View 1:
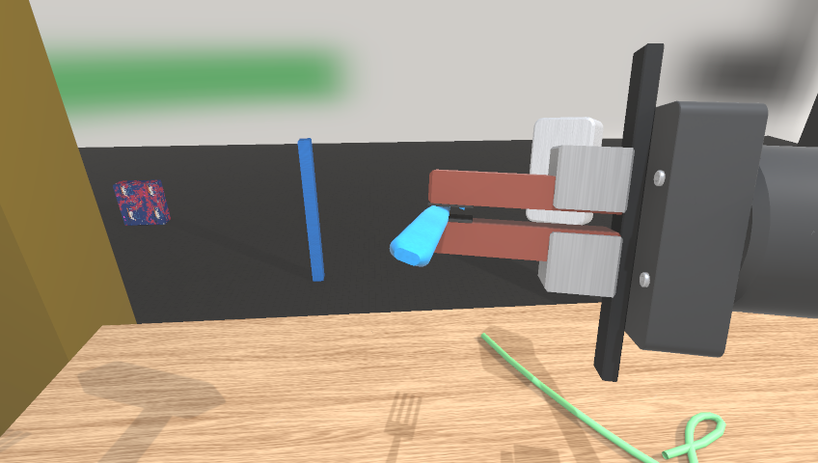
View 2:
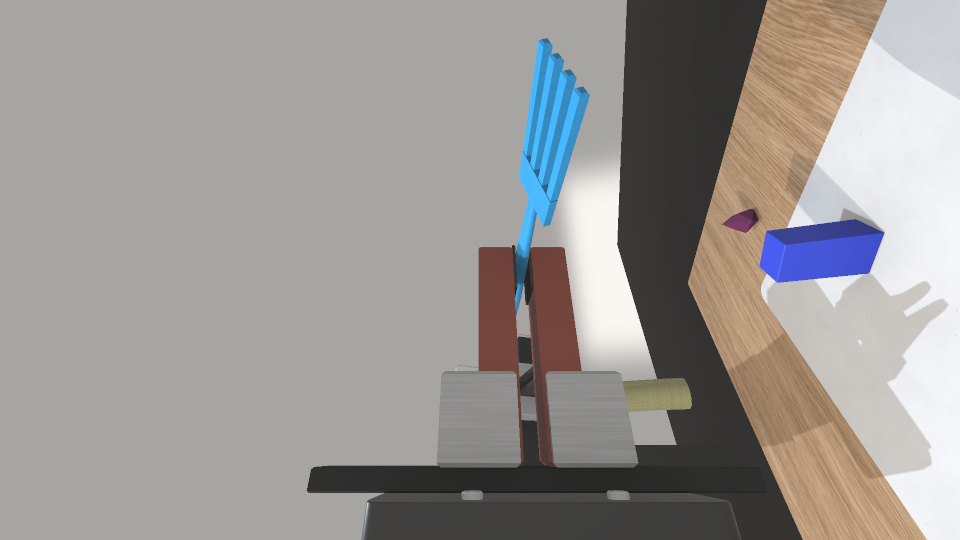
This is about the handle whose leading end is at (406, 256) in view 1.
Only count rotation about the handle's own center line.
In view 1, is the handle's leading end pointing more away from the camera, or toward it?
Toward
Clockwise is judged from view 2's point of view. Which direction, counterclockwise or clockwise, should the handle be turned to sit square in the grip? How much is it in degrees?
18° clockwise
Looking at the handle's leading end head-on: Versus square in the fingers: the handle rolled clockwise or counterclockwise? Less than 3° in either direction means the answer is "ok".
Clockwise
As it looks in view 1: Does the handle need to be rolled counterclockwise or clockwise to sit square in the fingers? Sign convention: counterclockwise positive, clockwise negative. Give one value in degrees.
18
